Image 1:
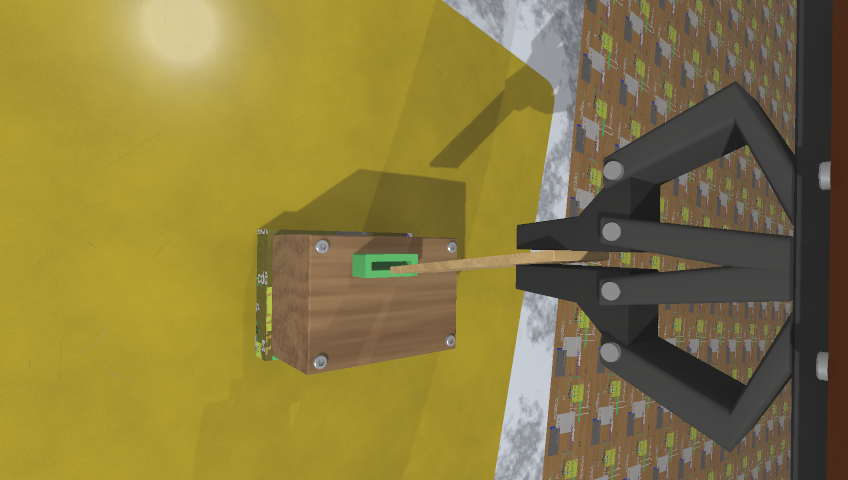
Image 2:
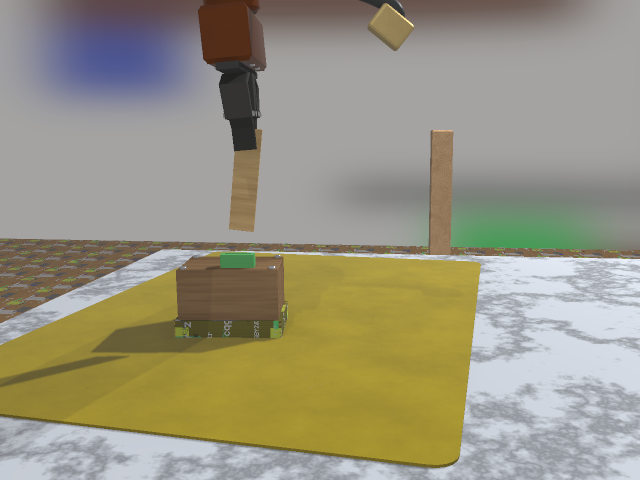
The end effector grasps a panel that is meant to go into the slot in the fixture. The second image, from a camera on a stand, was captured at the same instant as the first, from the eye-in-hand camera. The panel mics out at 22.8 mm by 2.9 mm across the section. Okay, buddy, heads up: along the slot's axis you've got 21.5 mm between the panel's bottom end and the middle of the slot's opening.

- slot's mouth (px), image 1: [392, 265]
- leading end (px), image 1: [412, 269]
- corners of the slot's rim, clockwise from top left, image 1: [371, 261], [412, 261], [412, 269], [371, 270]
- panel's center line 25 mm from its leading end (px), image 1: [444, 267]
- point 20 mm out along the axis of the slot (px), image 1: [417, 267]
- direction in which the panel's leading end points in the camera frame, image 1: [-0.52, 0.10, 0.85]
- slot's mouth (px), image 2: [237, 253]
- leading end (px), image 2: [241, 230]
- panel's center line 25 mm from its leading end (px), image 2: [243, 203]
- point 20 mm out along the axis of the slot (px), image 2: [237, 232]
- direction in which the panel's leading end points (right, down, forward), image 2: [-0.11, 0.96, 0.27]
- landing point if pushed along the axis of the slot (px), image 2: [242, 253]
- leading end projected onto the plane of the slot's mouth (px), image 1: [385, 267]

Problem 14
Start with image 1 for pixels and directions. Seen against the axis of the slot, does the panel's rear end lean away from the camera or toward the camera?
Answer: toward

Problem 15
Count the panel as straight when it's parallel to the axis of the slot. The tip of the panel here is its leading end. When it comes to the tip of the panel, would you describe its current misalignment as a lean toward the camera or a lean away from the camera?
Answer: Away

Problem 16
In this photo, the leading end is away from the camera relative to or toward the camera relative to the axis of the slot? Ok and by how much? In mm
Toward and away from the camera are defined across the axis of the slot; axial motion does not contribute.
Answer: toward, 3.9 mm

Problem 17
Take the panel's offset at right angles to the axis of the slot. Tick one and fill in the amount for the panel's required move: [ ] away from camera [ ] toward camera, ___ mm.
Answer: Away from camera, 3.9 mm

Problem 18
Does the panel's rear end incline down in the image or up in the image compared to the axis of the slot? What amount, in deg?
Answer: up, 5 degrees

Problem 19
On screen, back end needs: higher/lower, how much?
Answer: Lower, 5°

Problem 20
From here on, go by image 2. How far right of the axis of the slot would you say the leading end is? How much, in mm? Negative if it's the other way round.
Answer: 4.1

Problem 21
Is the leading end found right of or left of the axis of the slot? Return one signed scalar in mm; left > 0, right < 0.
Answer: -4.1
